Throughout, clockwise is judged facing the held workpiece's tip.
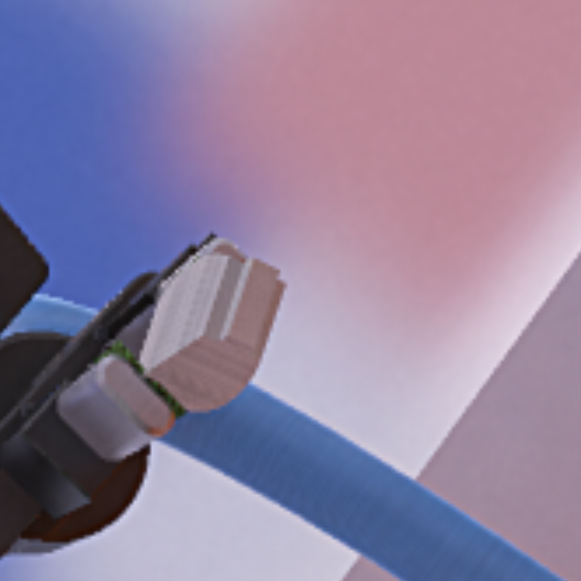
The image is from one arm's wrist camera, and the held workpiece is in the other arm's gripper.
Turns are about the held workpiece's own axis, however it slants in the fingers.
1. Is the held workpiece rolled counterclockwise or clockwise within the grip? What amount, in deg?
23° counterclockwise

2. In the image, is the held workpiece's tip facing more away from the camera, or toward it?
toward

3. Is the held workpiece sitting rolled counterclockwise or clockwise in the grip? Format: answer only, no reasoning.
counterclockwise
